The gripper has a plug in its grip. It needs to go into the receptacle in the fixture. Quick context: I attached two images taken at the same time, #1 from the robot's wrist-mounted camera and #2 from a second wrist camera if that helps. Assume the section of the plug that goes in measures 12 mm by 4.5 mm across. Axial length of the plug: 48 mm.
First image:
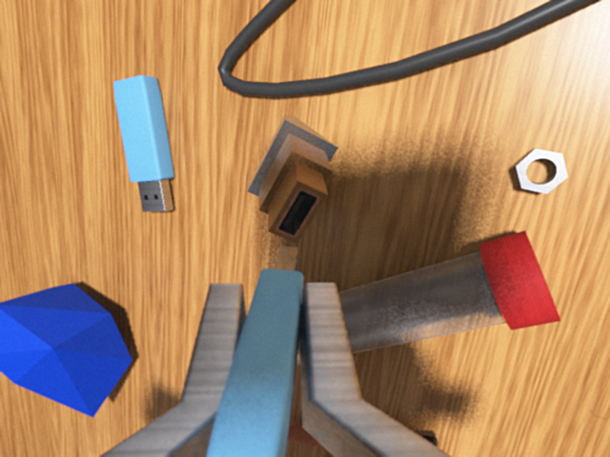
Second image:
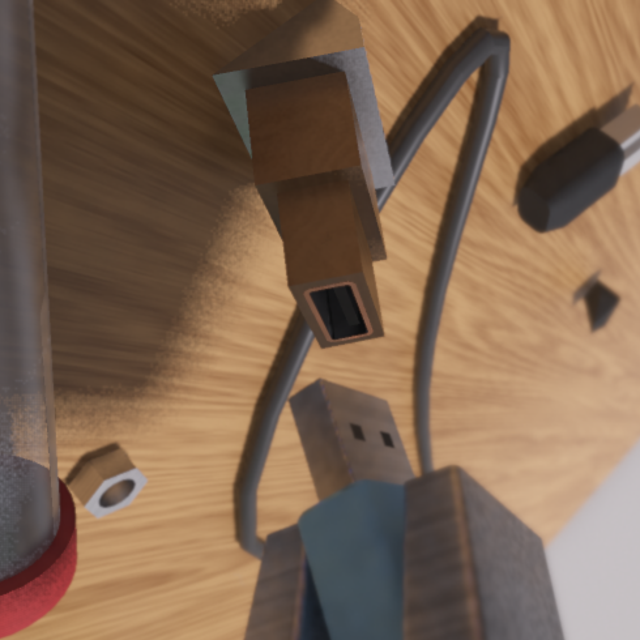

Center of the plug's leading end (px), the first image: [288, 268]
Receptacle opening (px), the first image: [297, 213]
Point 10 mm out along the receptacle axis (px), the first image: [300, 235]
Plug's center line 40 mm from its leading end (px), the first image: [255, 430]
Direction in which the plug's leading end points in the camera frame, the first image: [0.07, -0.46, 0.89]
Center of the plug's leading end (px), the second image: [339, 398]
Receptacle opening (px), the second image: [340, 313]
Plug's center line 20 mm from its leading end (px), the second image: [400, 579]
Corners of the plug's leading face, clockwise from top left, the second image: [285, 397], [319, 375], [388, 398], [357, 417]
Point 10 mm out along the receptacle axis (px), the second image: [351, 388]
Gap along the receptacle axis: 14 mm
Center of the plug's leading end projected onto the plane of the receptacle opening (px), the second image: [324, 284]
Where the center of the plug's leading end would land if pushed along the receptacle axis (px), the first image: [285, 235]

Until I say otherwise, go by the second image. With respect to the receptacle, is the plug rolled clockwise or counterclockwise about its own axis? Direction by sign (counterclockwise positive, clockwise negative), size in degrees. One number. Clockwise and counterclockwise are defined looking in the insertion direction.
26

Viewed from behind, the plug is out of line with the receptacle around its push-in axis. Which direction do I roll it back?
Clockwise

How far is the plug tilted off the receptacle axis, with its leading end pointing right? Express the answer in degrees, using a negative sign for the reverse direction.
-10

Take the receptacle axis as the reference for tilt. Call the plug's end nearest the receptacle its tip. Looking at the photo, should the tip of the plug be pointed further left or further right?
It should be pointed further right.

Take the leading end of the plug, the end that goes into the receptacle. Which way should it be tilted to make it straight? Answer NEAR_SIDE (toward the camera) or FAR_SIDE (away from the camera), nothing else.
NEAR_SIDE

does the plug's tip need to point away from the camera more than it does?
no

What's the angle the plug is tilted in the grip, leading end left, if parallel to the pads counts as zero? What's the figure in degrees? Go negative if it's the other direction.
8

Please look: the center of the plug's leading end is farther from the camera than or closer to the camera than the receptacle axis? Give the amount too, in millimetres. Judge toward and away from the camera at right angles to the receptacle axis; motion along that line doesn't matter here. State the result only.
Closer, 7 mm

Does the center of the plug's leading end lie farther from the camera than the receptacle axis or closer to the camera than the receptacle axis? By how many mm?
Closer, 7 mm
